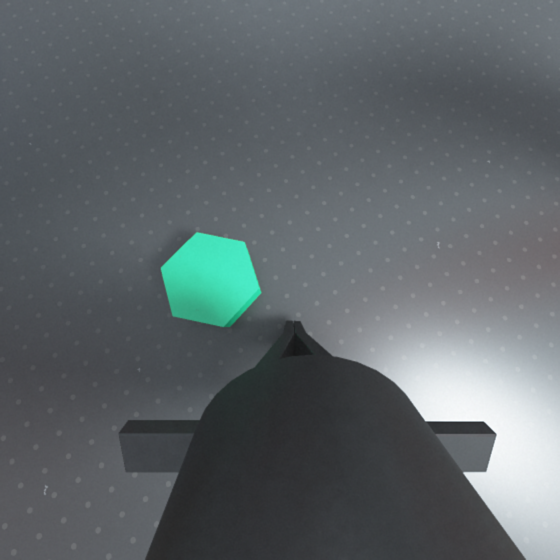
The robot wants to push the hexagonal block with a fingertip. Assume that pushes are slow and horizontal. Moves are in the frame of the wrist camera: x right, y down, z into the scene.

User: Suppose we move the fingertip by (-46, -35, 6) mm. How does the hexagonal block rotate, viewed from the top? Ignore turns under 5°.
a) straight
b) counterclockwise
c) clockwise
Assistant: b
